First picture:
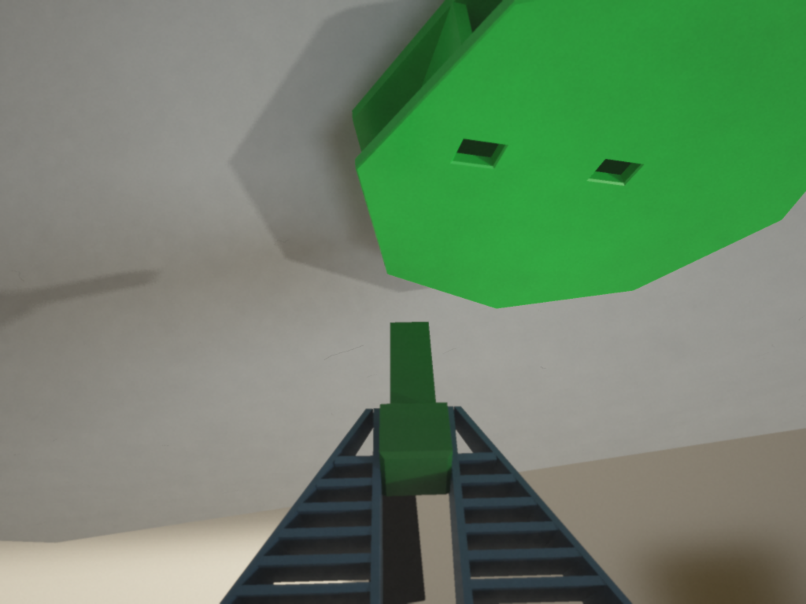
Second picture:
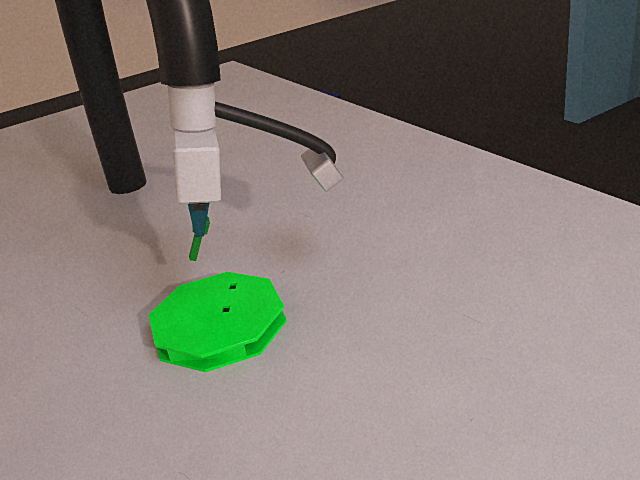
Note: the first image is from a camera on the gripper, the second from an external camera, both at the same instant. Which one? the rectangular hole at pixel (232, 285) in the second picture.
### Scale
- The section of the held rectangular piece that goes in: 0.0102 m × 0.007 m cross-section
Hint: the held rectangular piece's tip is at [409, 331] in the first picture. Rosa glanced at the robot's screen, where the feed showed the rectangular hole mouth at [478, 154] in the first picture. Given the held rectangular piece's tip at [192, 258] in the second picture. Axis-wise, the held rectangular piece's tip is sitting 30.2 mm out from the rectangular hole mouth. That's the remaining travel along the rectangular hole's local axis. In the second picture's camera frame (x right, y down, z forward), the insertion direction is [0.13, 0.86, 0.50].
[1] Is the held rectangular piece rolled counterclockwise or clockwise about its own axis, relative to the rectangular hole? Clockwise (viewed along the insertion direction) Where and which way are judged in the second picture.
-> counterclockwise
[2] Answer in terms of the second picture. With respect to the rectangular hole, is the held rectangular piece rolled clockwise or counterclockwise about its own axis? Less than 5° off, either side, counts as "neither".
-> counterclockwise
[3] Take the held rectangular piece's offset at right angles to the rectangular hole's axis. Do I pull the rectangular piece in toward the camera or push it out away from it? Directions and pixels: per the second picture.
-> Pull it in toward the camera, 21 mm.
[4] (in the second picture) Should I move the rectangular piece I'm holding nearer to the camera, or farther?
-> I should move it nearer.
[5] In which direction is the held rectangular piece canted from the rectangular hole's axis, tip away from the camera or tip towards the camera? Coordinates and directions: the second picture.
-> towards
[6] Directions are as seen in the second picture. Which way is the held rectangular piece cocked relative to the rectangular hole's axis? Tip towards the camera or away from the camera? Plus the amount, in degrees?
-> towards, 2°
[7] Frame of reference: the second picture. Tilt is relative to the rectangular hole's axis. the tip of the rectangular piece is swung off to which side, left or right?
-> left
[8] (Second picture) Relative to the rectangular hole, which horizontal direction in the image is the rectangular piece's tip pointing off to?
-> Left
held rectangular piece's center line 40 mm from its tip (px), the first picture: [415, 454]
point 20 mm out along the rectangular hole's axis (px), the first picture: [492, 221]
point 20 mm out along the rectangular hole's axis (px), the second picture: [228, 269]
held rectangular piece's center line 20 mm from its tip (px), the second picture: [196, 241]
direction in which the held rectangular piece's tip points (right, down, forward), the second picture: [-0.28, 0.89, 0.35]
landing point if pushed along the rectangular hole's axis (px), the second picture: [199, 283]
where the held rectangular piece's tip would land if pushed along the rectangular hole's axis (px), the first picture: [399, 238]
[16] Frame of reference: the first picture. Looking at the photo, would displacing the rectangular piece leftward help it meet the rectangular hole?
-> No
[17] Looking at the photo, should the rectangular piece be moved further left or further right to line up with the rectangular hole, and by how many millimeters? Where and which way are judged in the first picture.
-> Further right, 24 mm
